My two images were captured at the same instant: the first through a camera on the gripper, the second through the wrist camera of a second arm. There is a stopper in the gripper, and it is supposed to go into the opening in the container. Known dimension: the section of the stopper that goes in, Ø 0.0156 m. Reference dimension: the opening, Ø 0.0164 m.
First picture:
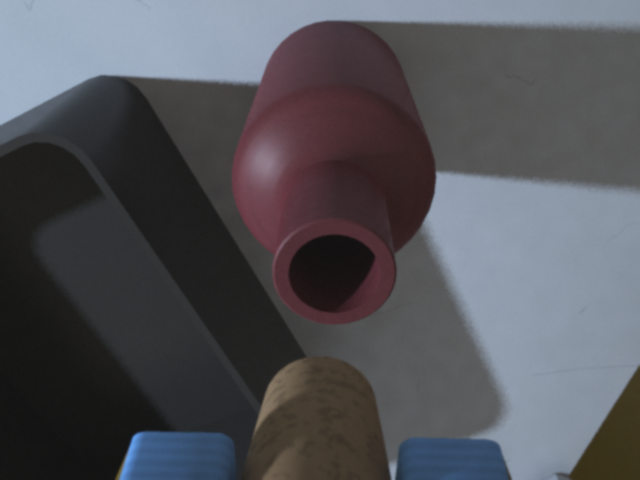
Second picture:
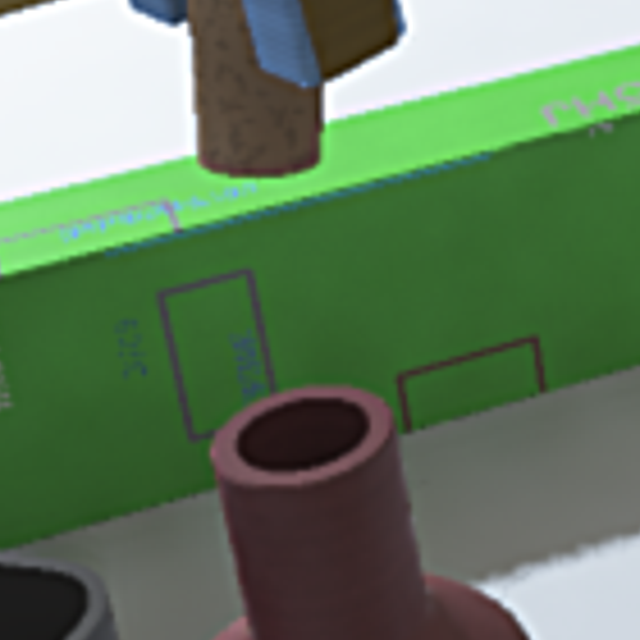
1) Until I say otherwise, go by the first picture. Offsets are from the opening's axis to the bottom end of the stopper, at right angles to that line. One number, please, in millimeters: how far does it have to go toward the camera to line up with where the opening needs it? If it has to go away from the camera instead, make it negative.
-2.6 mm
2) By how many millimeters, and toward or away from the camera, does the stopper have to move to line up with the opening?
2.6 mm away from the camera.
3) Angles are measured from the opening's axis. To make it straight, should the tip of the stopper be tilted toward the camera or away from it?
The tip should be tilted 12° toward the camera.
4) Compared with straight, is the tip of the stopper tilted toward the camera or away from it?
The tip is tilted 12° away from the camera.
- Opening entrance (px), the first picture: (334, 274)
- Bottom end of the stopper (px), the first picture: (320, 407)
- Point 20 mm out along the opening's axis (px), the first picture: (334, 343)
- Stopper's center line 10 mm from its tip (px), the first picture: (318, 453)
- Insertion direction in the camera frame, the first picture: [0.02, -0.48, 0.88]
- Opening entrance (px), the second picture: (303, 434)
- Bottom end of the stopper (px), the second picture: (259, 158)
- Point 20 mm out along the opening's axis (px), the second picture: (275, 294)
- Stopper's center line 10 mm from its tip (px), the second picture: (259, 77)
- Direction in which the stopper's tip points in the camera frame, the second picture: [-0.07, 0.95, 0.29]
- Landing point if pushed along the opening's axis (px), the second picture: (310, 418)
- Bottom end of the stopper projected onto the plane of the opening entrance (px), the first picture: (323, 262)
